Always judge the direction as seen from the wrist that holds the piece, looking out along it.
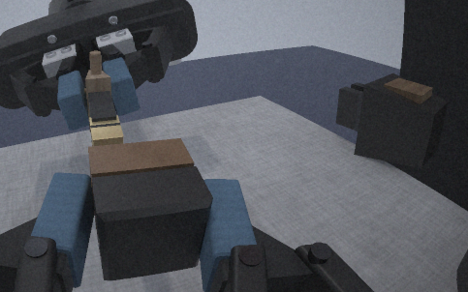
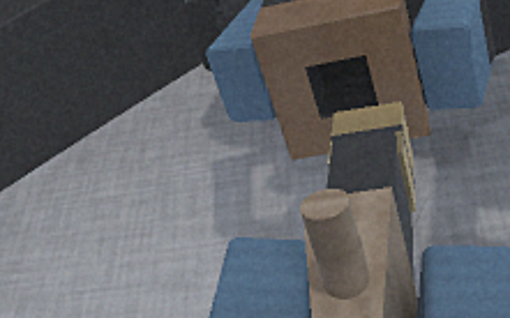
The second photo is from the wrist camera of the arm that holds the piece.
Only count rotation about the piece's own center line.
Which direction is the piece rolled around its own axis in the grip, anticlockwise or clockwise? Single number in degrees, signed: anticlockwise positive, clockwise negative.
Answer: 13.1

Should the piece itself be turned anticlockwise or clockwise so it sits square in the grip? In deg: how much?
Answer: 13.1 degrees clockwise

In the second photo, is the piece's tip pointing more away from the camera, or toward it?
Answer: away
